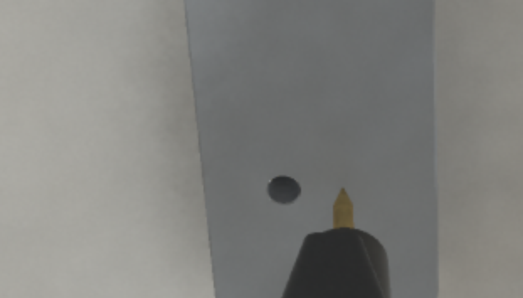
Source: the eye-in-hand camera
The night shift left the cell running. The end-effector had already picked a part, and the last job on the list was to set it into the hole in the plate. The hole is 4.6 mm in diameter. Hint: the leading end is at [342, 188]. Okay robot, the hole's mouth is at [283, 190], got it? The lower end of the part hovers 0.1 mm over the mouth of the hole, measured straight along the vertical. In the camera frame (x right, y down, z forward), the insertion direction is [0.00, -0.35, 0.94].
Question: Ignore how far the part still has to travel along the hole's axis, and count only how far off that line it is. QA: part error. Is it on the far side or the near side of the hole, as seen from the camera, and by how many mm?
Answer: Near side, 1 mm

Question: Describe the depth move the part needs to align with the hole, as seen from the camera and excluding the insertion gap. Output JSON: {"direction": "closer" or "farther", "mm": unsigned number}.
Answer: {"direction": "farther", "mm": 1}

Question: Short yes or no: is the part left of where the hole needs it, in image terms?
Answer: No

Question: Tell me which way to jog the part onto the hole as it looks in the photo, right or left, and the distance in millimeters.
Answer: Left, 8 millimeters
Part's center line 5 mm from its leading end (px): [343, 210]
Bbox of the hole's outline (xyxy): [267, 176, 299, 204]
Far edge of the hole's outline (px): [283, 204]
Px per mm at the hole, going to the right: 7.0
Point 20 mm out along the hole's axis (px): [276, 285]
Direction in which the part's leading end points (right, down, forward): [0.00, -0.35, 0.94]
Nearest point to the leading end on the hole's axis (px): [283, 191]
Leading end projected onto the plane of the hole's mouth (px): [342, 188]
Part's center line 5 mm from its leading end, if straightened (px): [343, 210]
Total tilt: 0 deg
